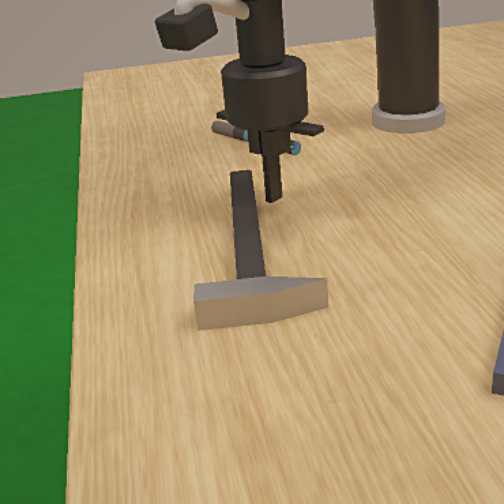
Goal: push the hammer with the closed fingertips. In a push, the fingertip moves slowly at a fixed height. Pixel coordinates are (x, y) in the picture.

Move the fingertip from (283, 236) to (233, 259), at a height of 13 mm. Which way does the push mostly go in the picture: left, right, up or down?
left

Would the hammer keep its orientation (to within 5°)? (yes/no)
no
